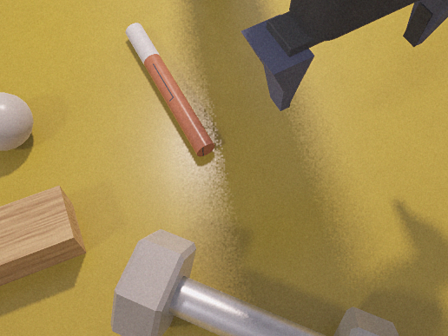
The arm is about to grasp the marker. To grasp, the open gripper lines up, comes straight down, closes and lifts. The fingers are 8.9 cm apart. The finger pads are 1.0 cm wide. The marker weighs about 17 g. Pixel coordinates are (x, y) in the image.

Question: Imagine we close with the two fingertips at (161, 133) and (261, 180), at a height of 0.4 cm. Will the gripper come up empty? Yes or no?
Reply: Yes
